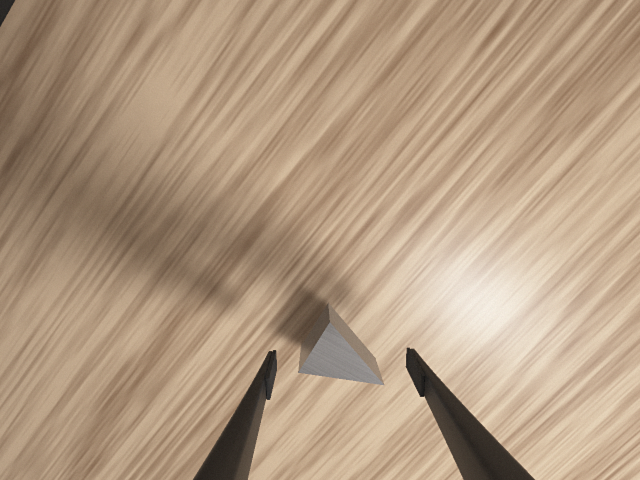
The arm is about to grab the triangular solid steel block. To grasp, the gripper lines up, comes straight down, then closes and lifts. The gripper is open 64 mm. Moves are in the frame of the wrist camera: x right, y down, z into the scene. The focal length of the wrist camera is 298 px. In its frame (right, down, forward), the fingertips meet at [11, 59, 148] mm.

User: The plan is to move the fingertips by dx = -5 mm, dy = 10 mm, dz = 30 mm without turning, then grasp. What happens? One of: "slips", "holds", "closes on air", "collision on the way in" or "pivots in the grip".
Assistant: holds

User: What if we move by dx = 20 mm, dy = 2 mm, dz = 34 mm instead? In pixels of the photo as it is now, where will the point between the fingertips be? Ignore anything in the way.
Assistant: [370, 339]

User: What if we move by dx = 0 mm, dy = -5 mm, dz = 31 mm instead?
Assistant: [337, 329]
